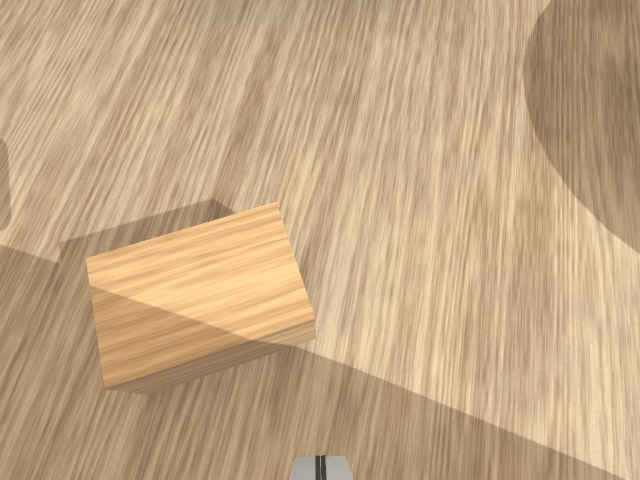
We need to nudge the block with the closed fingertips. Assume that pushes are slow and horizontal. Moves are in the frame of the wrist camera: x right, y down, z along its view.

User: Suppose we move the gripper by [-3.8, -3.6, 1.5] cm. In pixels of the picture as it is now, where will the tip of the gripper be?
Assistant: [194, 319]

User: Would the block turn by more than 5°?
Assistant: Yes
